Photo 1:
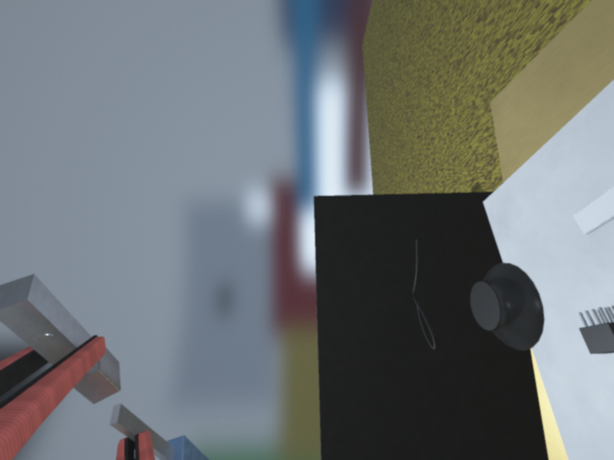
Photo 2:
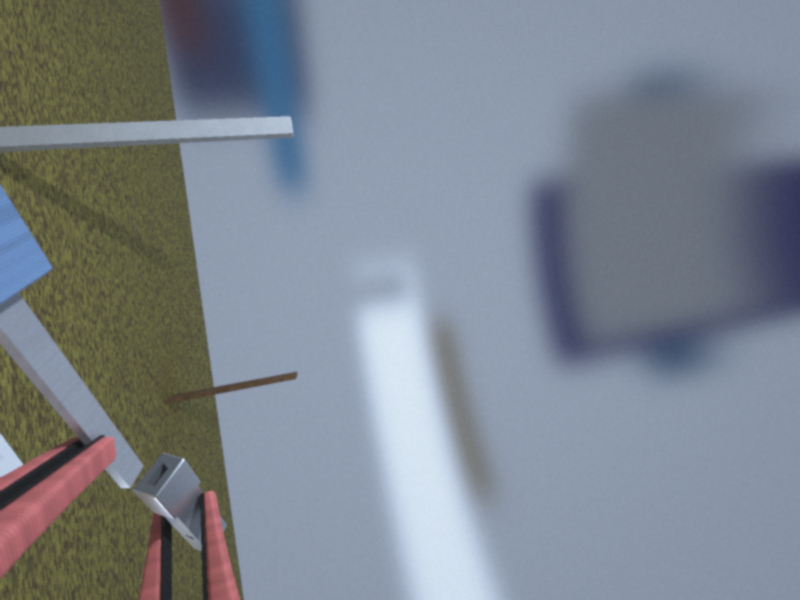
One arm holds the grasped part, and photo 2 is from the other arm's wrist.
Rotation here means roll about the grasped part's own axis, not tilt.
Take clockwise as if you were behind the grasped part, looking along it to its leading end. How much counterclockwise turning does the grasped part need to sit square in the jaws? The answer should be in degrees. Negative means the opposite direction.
-31
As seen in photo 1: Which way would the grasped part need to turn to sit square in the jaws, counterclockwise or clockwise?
Clockwise
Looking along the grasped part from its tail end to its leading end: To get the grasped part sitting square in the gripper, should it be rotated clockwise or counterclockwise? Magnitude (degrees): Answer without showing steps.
Clockwise, 31°
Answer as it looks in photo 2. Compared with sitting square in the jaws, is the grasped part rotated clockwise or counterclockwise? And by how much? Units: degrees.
Clockwise, 31°
